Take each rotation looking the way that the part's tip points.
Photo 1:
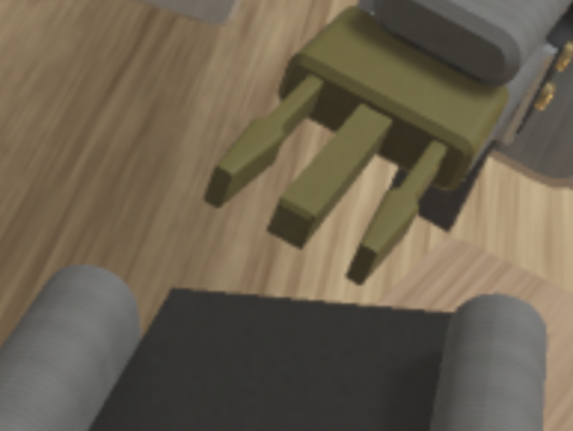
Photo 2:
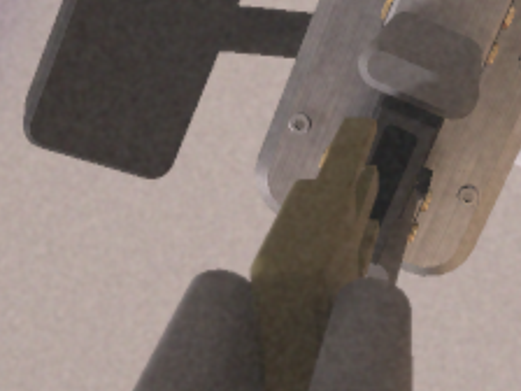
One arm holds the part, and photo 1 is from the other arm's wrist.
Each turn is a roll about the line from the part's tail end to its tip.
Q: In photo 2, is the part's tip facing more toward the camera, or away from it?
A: Away
